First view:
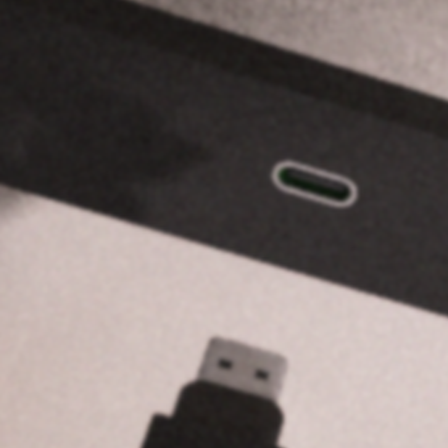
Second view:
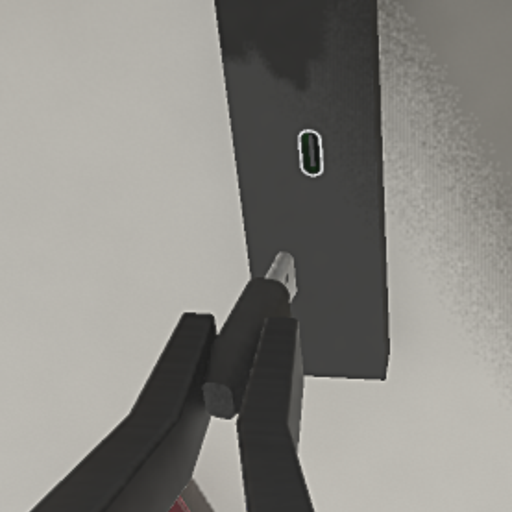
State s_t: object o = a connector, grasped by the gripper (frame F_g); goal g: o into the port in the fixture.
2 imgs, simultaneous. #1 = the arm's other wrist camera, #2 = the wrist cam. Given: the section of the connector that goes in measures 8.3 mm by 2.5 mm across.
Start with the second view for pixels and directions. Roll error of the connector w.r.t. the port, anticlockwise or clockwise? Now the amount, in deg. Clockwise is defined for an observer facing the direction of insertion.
0°
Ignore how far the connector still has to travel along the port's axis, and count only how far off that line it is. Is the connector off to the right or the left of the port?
It's off to the right.
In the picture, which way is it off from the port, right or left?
right
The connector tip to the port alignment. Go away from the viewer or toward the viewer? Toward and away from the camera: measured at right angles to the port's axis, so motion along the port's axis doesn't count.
away
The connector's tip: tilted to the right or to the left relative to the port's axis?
right
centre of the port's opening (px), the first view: (314, 184)
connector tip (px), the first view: (249, 351)
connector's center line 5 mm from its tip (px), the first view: (237, 390)
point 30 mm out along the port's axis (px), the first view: (266, 352)
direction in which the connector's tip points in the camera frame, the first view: [0.12, -0.69, 0.71]
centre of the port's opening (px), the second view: (310, 153)
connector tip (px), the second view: (287, 272)
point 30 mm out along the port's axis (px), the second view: (277, 266)
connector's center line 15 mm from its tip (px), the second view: (250, 342)
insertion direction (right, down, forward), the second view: [0.07, -0.58, 0.81]
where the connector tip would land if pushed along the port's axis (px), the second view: (323, 145)
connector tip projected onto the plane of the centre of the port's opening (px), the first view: (305, 164)
